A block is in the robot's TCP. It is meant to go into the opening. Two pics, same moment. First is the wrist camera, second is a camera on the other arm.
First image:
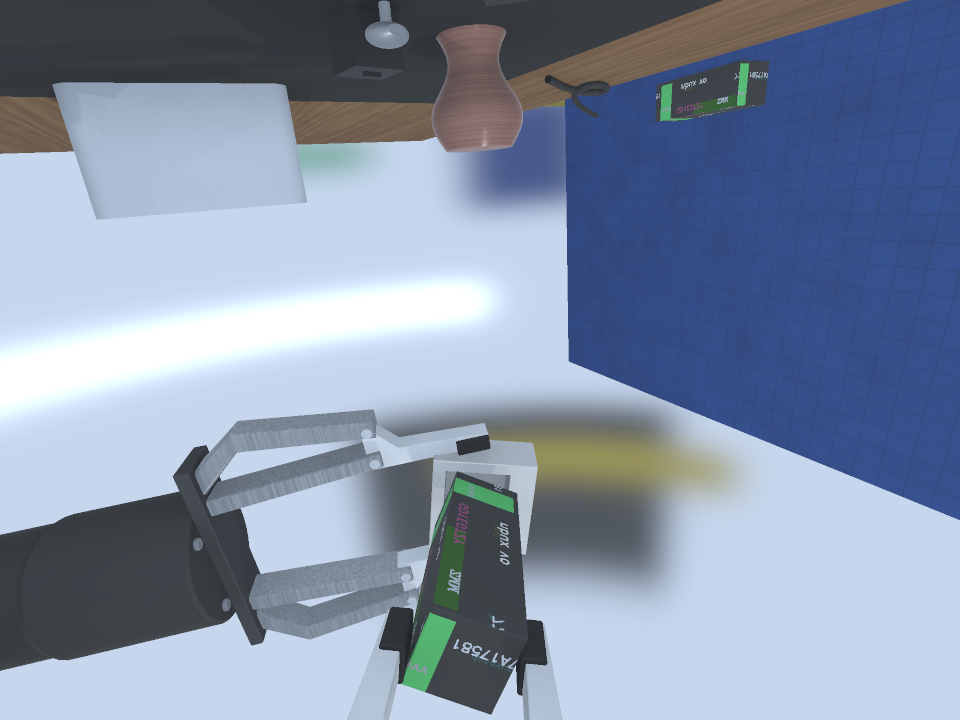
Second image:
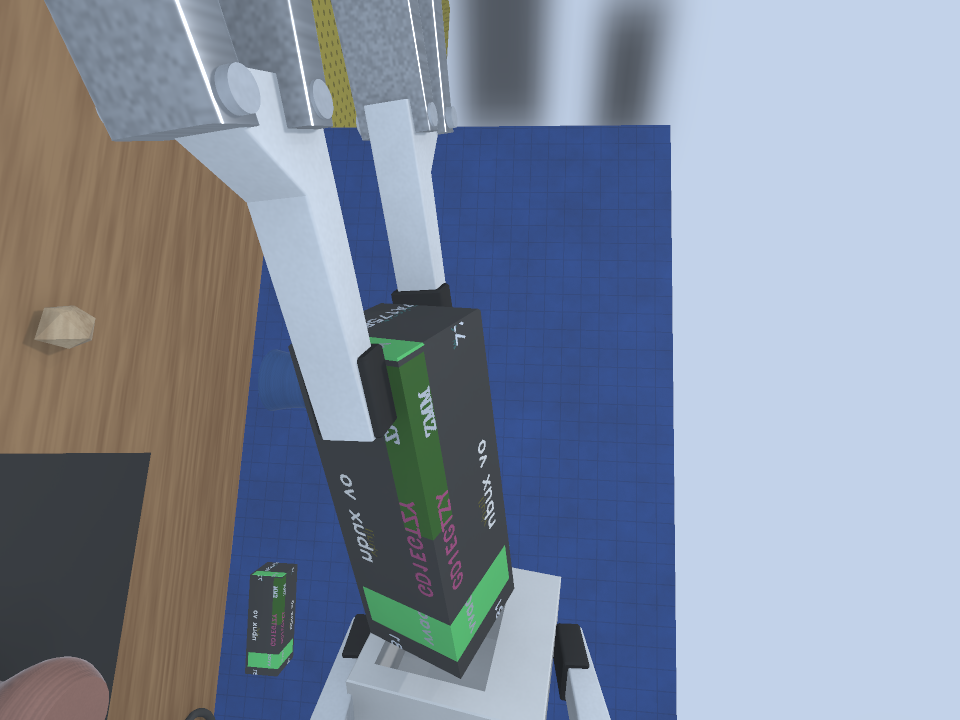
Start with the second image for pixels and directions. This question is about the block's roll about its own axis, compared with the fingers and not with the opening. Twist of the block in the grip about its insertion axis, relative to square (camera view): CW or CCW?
CW
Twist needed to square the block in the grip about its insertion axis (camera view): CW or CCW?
CCW
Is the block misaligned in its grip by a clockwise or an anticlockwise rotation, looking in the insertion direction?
Clockwise
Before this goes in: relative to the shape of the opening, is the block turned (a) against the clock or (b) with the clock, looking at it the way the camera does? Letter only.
b
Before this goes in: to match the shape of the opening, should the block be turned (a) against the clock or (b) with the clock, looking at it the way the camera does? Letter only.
a
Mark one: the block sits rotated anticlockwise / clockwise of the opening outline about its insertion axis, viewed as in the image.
clockwise
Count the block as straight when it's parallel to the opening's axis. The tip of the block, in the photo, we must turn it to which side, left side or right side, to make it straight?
left
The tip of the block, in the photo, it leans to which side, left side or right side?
right
